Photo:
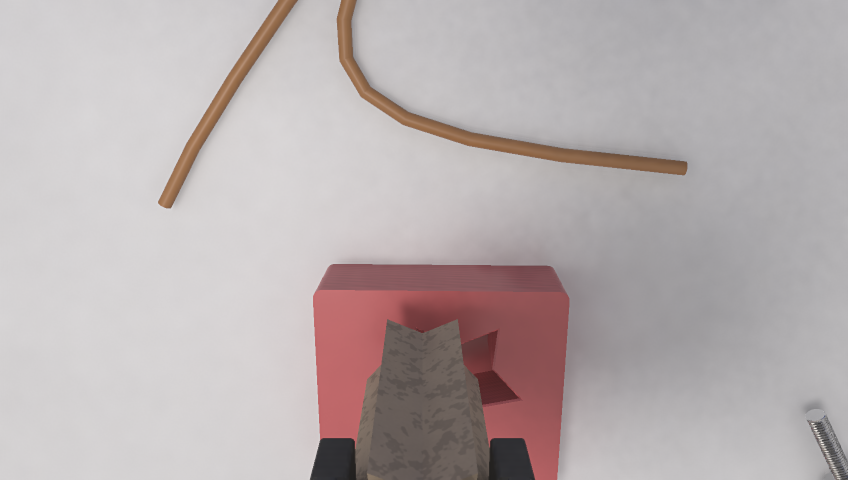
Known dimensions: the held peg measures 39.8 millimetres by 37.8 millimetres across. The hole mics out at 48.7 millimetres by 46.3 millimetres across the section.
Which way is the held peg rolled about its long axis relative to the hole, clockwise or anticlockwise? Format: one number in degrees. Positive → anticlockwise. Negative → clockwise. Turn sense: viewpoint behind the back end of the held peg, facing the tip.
0
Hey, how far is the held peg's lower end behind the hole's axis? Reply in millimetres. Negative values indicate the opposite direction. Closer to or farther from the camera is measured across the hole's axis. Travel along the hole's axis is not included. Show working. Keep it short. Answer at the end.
Tip at (422,362), hole at (456,380)
Gap along the axis ≈ 14.6 mm
Pushed straight in, it lands at (423,344)
Its miss has a component of 35.0 px toward the viewer
Scale that way ≈ 2.38 px/mm
Offset = 35.0 / 2.38 = 14.7 mm
=> -14.7
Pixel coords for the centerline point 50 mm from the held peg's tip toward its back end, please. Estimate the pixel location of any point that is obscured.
(422,446)
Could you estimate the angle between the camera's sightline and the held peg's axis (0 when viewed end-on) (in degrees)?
27°
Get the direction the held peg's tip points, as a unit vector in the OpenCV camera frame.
[0.00, -0.28, 0.96]
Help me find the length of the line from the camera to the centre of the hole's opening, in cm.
25.2 cm
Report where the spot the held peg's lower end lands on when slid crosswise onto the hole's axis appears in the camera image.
(457,399)
